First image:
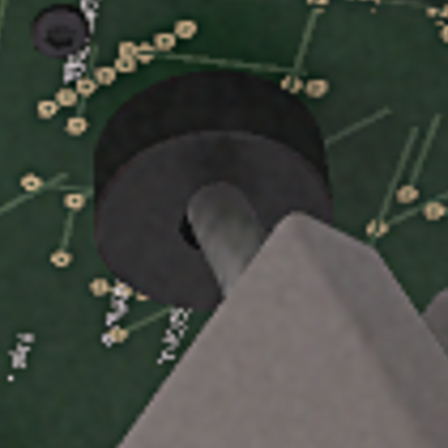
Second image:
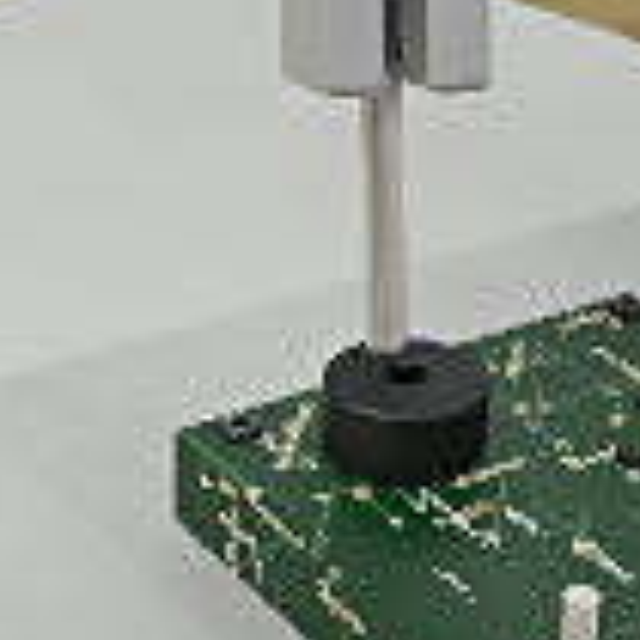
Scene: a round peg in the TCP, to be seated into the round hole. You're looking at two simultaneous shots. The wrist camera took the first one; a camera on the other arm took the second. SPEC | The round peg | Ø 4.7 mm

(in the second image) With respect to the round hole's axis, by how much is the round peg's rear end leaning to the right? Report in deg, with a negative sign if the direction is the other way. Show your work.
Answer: Leading end at (385, 345)
20 mm back along its center line: (382, 170)
If it were straight, that would be at (393, 184)
The difference has a component of 12.5 px to the left
At about 9.01 px/mm, that's 12.5 / 9.01 = 1.4 mm
Its rear end leans asin(1.4 / 20) = 4° that way, so its leading end points to the right
So: -4

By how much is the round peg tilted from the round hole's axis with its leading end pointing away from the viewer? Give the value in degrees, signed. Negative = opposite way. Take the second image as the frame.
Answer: -16

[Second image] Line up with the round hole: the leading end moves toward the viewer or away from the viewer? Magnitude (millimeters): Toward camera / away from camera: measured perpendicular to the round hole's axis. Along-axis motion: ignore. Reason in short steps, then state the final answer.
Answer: The second image: leading end at (385, 345), round hole at (406, 374)
The first image: leading end at (217, 209), round hole at (212, 227)
Let g be the gap along the axis, d the offset away from the second image's camera, and s the offset to the right in the second image
s ≈ -2.6 mm
In the second image it looks 3.2 mm out along the axis: 0.88 g + 0.48 d = 3.2
In the first image it looks -1.4 mm out along the axis: 0.62 g - 0.47 d + 0.63 s = -1.4
Solving: g = 2.3 mm, d = 2.5 mm
So: 2.5 mm toward

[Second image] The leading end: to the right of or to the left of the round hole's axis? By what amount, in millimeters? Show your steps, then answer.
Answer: Leading end at (385, 345), round hole at (406, 374)
Gap along the axis ≈ 2.2 mm
Pushed straight in, it lands at (384, 363)
Its miss has a component of 22.7 px to the left
Scale that way ≈ 8.84 px/mm
Offset = 22.7 / 8.84 = 2.6 mm
So: 2.6 mm left
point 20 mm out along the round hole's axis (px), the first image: (223, 393)
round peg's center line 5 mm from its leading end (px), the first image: (231, 235)
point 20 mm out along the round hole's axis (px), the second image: (415, 213)
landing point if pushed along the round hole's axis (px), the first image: (216, 192)

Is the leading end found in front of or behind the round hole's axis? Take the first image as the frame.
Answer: in front

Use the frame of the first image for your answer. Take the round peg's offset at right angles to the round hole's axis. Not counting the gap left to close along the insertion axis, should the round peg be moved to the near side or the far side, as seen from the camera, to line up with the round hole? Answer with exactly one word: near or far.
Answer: far
